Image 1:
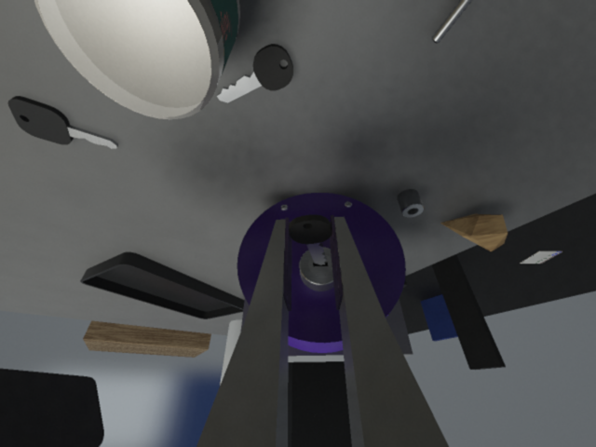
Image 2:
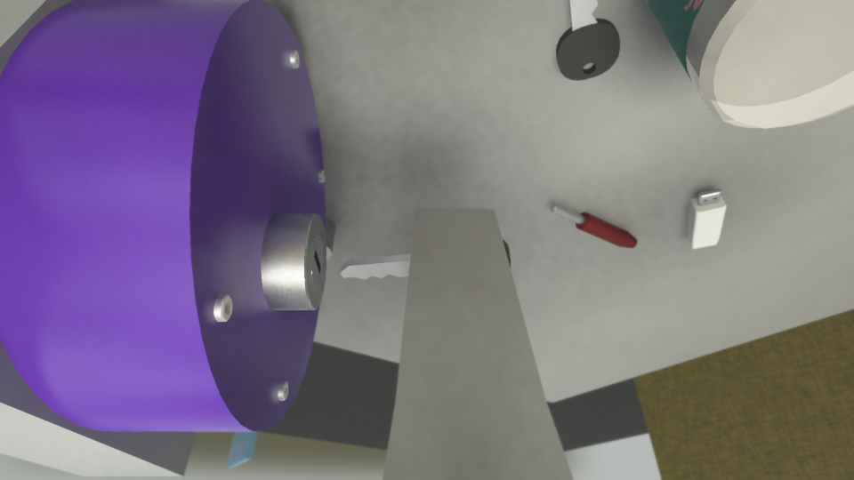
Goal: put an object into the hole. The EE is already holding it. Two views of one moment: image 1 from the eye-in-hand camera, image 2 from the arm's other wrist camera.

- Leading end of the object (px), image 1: (322, 262)
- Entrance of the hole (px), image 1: (320, 264)
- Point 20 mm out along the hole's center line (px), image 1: (320, 246)
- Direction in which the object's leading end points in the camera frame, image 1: [0.25, 0.56, 0.79]
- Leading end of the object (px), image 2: (342, 271)
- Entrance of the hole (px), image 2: (317, 261)
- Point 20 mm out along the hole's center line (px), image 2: (397, 262)
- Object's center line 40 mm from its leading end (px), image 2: (503, 258)
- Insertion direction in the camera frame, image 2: [-1.00, -0.01, -0.02]
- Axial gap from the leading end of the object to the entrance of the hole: 6.3 mm
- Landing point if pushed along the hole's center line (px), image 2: (316, 271)
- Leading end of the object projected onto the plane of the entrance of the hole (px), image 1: (322, 268)
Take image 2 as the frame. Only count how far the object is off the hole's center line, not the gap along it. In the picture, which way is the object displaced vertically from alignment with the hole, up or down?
Down
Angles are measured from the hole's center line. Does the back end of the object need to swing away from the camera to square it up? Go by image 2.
Yes
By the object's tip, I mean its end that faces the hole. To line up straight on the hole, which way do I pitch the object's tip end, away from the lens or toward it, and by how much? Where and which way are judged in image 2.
Toward the lens, 9.1°
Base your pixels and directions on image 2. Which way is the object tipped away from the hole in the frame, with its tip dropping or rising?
dropping
